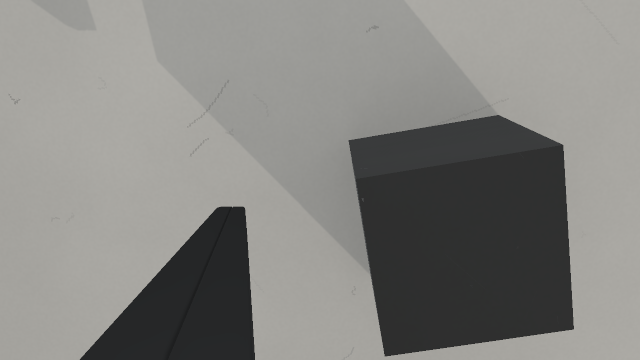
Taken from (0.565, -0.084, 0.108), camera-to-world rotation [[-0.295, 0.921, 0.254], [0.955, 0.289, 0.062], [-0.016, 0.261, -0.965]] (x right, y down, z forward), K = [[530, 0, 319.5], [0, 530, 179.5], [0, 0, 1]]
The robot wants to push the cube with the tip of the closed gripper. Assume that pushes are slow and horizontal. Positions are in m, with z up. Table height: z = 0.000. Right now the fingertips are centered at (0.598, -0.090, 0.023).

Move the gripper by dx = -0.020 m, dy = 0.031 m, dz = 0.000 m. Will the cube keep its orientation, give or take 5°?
No.

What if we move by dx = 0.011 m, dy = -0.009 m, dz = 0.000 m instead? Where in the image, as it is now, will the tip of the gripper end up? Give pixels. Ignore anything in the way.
(168, 261)

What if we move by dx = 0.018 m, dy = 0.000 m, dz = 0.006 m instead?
(200, 326)

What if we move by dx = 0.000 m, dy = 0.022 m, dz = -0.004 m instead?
(354, 245)

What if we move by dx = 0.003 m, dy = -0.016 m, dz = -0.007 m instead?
(154, 193)
